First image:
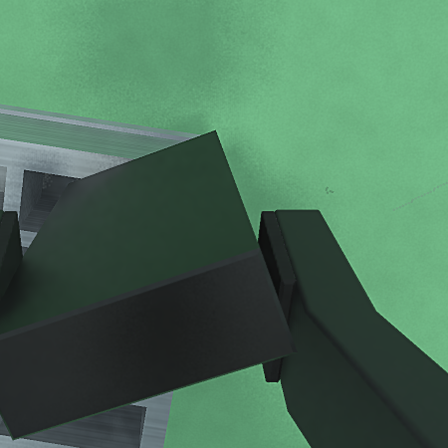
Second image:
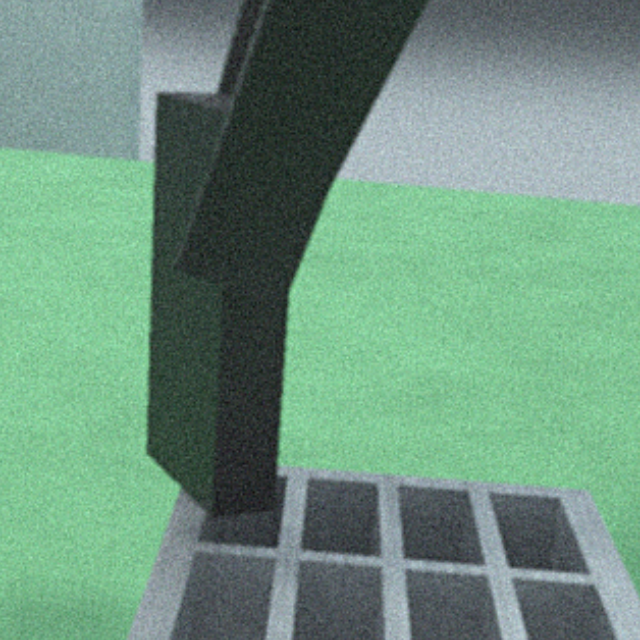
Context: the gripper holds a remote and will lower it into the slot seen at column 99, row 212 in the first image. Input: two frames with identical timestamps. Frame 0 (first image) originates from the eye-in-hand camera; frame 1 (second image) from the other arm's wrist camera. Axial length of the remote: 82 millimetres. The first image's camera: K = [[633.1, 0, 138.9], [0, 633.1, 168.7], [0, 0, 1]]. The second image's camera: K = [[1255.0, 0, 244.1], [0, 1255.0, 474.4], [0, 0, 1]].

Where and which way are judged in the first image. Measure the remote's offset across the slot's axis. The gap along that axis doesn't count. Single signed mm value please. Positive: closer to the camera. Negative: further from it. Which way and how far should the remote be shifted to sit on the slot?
-11
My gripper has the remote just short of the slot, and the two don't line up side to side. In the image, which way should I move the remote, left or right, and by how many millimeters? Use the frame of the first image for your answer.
Left, 11 mm
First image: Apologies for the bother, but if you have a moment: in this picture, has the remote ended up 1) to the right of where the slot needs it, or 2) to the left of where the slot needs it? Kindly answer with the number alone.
1
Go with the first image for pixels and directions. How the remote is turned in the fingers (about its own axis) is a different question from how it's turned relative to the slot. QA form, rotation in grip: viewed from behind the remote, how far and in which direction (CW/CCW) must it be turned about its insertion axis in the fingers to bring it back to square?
21° CW
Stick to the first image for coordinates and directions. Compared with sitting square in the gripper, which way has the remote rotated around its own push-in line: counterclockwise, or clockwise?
It has rotated counterclockwise, by 21 degrees.
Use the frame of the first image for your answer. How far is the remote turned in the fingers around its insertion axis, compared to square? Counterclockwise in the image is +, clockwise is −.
21°
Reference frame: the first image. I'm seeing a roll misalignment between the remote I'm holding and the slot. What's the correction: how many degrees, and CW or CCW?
29° CW
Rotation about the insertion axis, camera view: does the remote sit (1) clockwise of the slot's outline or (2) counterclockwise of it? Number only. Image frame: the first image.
2
